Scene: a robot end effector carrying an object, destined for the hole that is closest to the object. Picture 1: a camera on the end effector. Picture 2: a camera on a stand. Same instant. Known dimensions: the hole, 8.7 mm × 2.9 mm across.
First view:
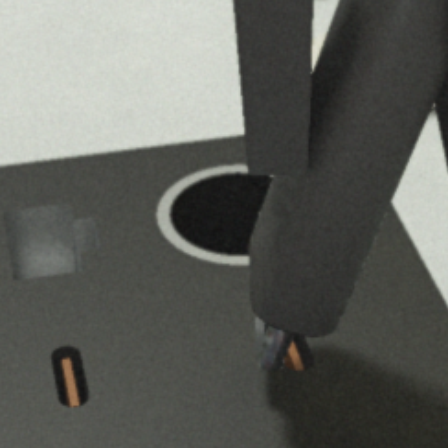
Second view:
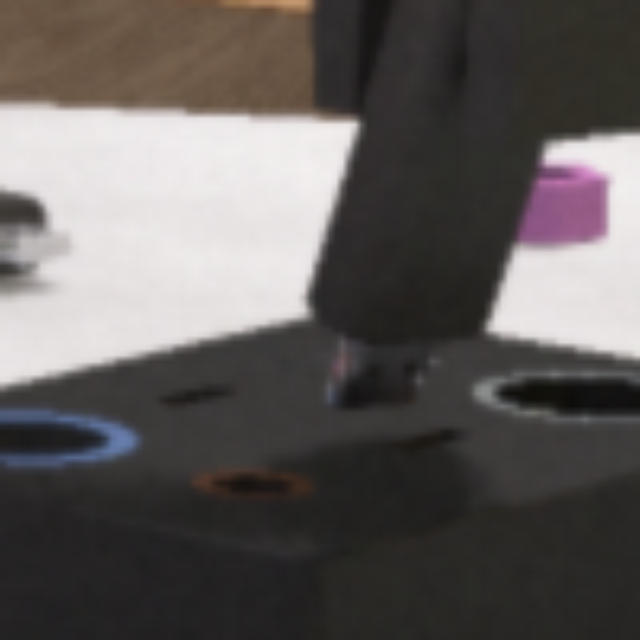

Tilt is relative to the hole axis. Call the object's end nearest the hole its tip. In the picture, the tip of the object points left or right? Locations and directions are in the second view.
left
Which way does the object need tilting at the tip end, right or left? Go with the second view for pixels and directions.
Right
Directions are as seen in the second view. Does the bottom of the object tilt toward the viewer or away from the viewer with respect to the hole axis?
away
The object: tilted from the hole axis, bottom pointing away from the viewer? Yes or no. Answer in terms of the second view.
yes
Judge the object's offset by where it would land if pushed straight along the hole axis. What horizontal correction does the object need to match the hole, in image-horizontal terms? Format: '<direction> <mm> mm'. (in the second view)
right 4.5 mm
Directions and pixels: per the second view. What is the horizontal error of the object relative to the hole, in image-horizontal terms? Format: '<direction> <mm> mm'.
left 4.5 mm
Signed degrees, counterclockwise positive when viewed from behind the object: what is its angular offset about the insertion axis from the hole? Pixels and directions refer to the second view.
-13.2
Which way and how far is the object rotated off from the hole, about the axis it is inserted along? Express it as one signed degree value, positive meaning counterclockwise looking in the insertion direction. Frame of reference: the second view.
-13.2°
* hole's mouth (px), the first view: (291, 341)
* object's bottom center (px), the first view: (267, 344)
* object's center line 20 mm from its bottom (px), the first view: (337, 170)
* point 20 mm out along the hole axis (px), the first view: (296, 171)
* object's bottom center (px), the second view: (369, 401)
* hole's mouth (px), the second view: (429, 439)
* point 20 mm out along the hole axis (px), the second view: (441, 182)
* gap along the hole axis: 3.0 mm
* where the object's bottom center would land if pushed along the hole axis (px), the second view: (367, 439)
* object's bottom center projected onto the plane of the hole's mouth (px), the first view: (267, 368)
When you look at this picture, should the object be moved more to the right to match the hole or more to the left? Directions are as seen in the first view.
right
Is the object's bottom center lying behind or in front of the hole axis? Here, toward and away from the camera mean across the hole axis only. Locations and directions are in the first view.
in front
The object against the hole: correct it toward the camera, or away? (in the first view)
away
